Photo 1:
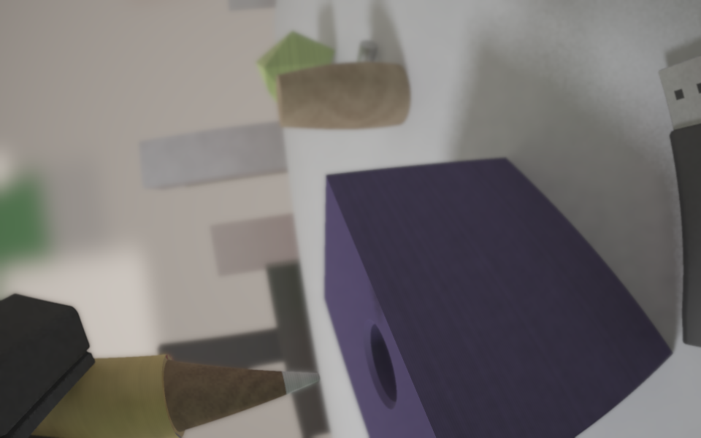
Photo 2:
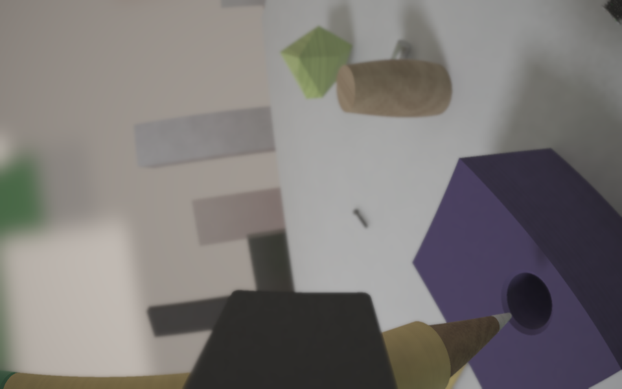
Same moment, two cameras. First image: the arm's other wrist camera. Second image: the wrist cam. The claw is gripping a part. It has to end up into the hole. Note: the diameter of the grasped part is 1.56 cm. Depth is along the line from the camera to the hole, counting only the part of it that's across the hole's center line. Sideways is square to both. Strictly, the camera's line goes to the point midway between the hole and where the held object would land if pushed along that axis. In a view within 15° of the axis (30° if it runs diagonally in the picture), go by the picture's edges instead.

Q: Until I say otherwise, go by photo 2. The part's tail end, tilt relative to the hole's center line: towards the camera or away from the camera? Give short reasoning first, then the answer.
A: Leading end at (509, 315)
30 mm back along its center line: (411, 363)
If it were straight, that would be at (406, 365)
The difference has a component of 5.3 px towards the camera
At about 2.17 px/mm, that's 5.3 / 2.17 = 2.4 mm
Its tail end leans asin(2.4 / 30) = 5° that way, so its leading end points away from the camera
Final answer: Towards
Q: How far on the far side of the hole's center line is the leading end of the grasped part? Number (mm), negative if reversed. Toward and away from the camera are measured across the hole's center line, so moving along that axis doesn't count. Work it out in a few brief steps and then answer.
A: Photo 2: leading end at (509, 315), hole at (525, 303)
Photo 1: leading end at (319, 376), hole at (378, 364)
Let g be the gap along the axis, d the offset away from photo 2's camera, and s the offset downward in photo 2
s ≈ 0.6 mm
In photo 2 it looks 5.0 mm out along the axis: 0.68 g + 0.73 d = 5.0
In photo 1 it looks 10.9 mm out along the axis: 0.97 g + 0.24 d - 0.05 s = 10.9
Solving: g = 12.4 mm, d = -4.7 mm
Final answer: -4.7
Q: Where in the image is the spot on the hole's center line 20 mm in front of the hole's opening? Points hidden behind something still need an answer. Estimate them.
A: (476, 331)
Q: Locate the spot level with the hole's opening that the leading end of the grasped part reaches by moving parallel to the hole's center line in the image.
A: (537, 298)
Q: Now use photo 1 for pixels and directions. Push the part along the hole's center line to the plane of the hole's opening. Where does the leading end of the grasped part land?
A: (383, 361)
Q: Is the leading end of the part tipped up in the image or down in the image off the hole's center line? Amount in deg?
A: 1° down
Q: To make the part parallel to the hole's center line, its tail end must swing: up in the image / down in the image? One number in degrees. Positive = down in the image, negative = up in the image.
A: 1
